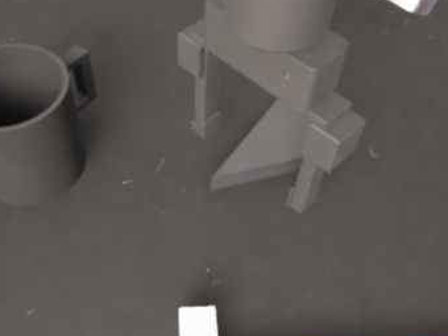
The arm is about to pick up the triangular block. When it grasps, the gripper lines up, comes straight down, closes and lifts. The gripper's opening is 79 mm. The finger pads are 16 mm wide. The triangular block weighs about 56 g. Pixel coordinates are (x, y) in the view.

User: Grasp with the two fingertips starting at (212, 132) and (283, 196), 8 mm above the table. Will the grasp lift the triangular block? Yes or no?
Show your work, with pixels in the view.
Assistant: Way in: clear.
The fingers overlap it by 9 mm from their tips.
Width at the pads: 29 mm
Once gripped, the pads press on it about 20° from head-on.
Weight: about 56 g
Center of mass: (281, 143), 34 mm horizontally from the middle of where it's gripped
The pads can hold that.
Answer: Yes
